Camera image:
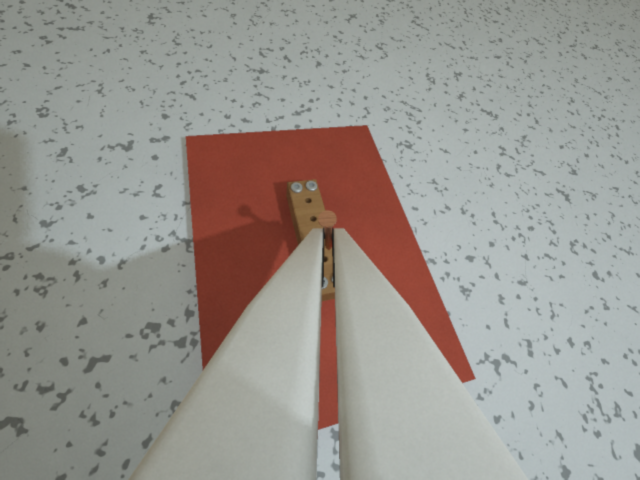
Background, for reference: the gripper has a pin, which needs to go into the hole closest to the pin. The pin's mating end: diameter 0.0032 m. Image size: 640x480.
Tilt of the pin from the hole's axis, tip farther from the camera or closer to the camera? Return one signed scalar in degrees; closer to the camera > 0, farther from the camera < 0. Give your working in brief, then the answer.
Tip at (328, 250)
30 mm back along its center line: (327, 221)
If it were straight, that would be at (341, 216)
The difference has a component of 8.3 px closer to the camera
At about 2.17 px/mm, that's 8.3 / 2.17 = 3.8 mm
Its upper end leans asin(3.8 / 30) = 7° that way, so its tip points farther from the camera
Answer: -7

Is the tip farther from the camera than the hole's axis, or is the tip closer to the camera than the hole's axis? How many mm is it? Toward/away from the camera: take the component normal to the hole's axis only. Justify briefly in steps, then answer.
Tip at (328, 250), hole at (324, 258)
Gap along the axis ≈ 10.6 mm
Pushed straight in, it lands at (325, 259)
Its miss has a component of 0.2 px closer to the camera
Scale that way ≈ 1.8 px/mm
Offset = 0.2 / 1.8 = 0.1 mm
Answer: 0.1 mm closer

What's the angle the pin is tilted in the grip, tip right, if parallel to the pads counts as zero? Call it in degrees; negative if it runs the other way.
1
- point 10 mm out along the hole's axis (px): (327, 249)
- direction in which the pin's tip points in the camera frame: [0.02, 0.41, 0.91]
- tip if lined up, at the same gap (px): (327, 249)
